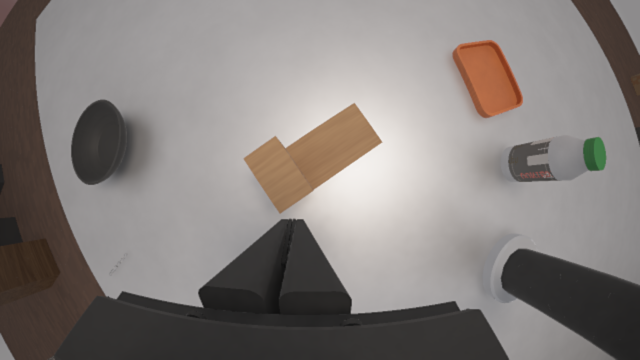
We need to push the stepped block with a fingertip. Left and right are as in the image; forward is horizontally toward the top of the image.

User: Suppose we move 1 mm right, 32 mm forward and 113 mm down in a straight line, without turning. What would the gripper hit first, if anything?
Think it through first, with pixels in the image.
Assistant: Path of the gripper's tip: [293, 227] to [305, 170]
Height above the table: 145 mm to 32 mm
After 73 mm, a finger hits the stepped block at [304, 189].
Answer: The stepped block
